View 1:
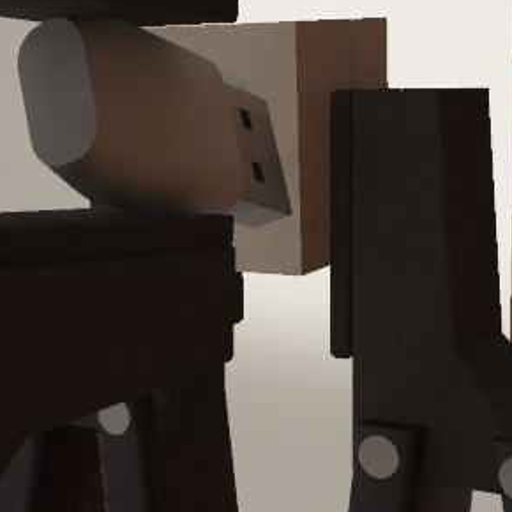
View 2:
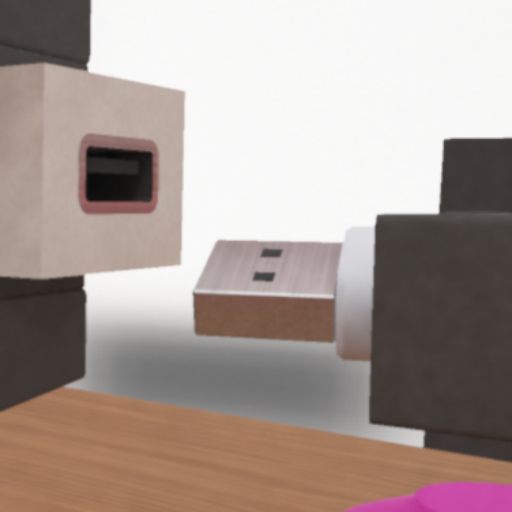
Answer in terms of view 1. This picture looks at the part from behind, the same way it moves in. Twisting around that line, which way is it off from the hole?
Counterclockwise.
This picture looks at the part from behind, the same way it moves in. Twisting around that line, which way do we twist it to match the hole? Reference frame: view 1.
Clockwise.
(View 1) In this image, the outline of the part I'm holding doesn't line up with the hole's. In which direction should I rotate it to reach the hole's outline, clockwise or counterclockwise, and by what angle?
Clockwise, 21°.
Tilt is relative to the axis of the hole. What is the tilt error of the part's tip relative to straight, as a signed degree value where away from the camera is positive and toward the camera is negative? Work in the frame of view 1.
+3°
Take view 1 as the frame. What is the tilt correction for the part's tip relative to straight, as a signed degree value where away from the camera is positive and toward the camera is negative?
-3°
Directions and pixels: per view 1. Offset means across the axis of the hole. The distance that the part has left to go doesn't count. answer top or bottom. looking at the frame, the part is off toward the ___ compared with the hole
bottom
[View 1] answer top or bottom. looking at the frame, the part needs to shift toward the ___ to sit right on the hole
top
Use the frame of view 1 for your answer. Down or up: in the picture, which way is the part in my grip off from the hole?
down
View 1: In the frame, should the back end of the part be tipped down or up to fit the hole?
down
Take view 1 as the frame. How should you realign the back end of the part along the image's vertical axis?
Tilt it down
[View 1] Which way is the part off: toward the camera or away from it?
Toward the camera, 10 mm.
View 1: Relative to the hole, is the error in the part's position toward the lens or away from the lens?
Toward the lens
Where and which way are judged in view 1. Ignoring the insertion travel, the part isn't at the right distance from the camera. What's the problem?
It's too close to the camera.
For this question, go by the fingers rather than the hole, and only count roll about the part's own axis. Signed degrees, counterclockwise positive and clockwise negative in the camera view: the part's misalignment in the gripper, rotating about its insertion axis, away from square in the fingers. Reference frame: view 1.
21°
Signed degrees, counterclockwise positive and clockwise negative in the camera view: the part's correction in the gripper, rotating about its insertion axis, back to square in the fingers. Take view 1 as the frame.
-21°
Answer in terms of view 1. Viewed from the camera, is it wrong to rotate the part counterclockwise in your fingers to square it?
Yes
